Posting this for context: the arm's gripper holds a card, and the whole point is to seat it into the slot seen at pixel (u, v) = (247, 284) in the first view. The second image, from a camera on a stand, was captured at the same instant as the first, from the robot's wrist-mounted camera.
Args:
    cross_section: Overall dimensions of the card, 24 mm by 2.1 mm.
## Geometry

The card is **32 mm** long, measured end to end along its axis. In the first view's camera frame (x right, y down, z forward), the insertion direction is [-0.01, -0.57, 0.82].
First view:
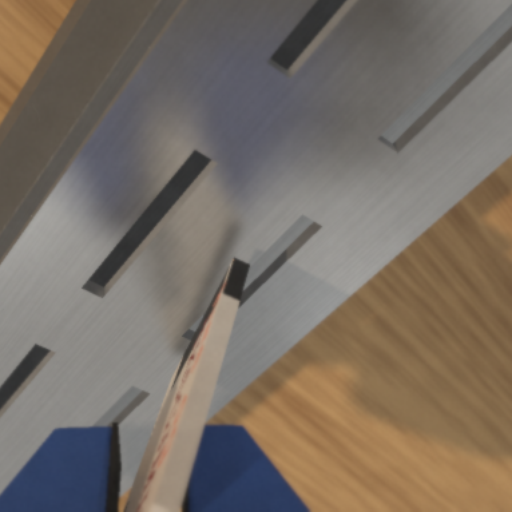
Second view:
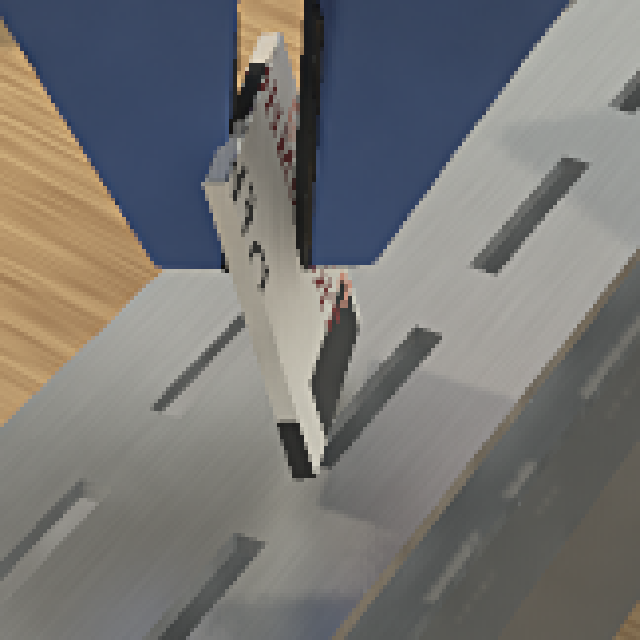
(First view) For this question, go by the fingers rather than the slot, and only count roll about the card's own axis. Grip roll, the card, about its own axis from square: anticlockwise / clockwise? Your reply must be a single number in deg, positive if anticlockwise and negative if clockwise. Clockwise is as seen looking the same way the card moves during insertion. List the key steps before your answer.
Across its leading end, its midline runs from [200, 321] to [215, 328]
Square in the fingers, that would run from [200, 323] to [216, 326]
So it's rolled about 19° clockwise
=> -19
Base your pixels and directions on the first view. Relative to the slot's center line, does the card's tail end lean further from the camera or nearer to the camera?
nearer
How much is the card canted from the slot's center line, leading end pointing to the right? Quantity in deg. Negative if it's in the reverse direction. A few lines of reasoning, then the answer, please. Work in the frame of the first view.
Leading end at [208, 325]
20 mm back along its center line: [163, 458]
If it were straight, that would be at [215, 469]
The difference has a component of 50.7 px to the left
At about 9.75 px/mm, that's 50.7 / 9.75 = 5.2 mm
Its tail end leans asin(5.2 / 20) = 15° that way, so its leading end points to the right
=> 15
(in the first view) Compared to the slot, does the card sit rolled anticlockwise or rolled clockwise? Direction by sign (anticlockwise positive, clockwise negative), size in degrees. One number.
16
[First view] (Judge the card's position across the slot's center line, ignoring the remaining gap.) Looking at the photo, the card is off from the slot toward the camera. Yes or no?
No
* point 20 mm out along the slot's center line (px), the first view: [264, 418]
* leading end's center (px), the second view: [328, 398]
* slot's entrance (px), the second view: [374, 395]
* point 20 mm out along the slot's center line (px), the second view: [385, 216]
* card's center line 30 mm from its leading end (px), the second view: [249, 123]
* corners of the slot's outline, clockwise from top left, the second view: [415, 325], [444, 335], [330, 469], [299, 459]
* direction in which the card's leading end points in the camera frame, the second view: [0.17, 0.75, 0.64]
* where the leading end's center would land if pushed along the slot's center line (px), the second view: [327, 423]
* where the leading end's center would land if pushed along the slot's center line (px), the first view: [207, 308]
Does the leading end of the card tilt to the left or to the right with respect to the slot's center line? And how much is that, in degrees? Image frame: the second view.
right, 16 degrees
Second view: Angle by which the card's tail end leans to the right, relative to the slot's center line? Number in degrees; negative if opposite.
-16
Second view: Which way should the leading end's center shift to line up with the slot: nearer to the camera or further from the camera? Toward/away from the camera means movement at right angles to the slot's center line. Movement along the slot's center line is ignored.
further
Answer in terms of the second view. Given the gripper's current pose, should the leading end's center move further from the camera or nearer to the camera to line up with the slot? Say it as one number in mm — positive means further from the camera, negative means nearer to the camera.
5.1
